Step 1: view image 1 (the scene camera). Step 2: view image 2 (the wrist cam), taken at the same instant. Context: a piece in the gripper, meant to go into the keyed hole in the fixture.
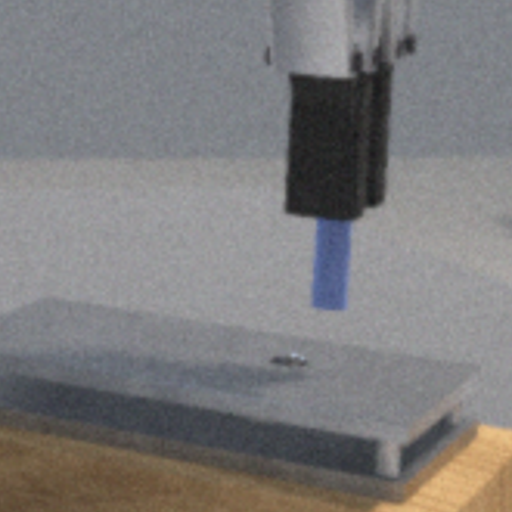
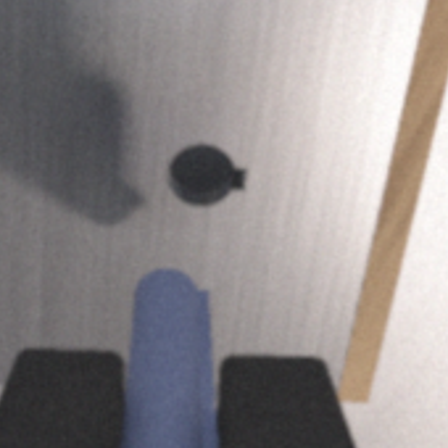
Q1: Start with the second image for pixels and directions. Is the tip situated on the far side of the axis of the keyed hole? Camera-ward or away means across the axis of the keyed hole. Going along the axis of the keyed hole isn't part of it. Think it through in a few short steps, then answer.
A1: The second image: tip at (166, 295), keyed hole at (201, 176)
The first image: tip at (328, 306), keyed hole at (288, 361)
Let g be the gap along the axis, d the offset away from the second image's camera, and s the offset to the right in the second image
s ≈ -4.5 mm
In the second image it looks 14.6 mm out along the axis: 0.42 g + 0.91 d + 0.04 s = 14.6
In the first image it looks 12.7 mm out along the axis: 0.97 g - 0.05 d + 0.23 s = 12.7
Solving: g = 14.6 mm, d = 9.5 mm
Final answer: yes
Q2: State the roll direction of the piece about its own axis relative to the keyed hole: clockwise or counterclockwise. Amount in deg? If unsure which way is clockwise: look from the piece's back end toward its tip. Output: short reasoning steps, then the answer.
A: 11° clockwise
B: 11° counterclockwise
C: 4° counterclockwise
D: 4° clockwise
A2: Across its tip, its midline runs from (129, 294) to (203, 296)
Matched to the keyed hole, that would run from (129, 292) to (203, 298)
So it's rolled about 4° counterclockwise
Final answer: C
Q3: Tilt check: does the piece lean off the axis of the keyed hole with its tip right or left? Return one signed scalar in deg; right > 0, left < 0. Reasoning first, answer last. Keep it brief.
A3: Tip at (166, 295)
20 mm back along its center line: (163, 400)
If it were straight, that would be at (161, 400)
The difference has a component of 1.5 px right
At about 9.67 px/mm, that's 1.5 / 9.67 = 0.2 mm
Its back end leans asin(0.2 / 20) = 1° that way, so its tip points left
Final answer: -1
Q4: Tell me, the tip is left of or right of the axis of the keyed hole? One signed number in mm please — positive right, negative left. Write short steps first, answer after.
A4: Tip at (166, 295), keyed hole at (201, 176)
Gap along the axis ≈ 14.7 mm
Pushed straight in, it lands at (168, 238)
Its miss has a component of 32.6 px left
Scale that way ≈ 7.32 px/mm
Offset = 32.6 / 7.32 = 4.5 mm
Final answer: -4.5
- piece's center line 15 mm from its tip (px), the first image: (333, 240)
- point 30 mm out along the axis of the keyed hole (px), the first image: (295, 231)
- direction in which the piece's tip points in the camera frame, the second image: [0.00, -0.46, 0.89]
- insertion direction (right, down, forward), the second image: [0.01, -0.45, 0.89]
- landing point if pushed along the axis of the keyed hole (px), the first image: (325, 371)
